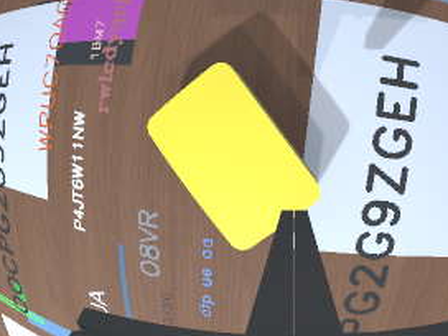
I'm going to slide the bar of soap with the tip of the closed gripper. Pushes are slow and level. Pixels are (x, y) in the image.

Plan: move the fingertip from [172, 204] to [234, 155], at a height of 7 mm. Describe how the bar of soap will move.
It slides along with almost no turn.
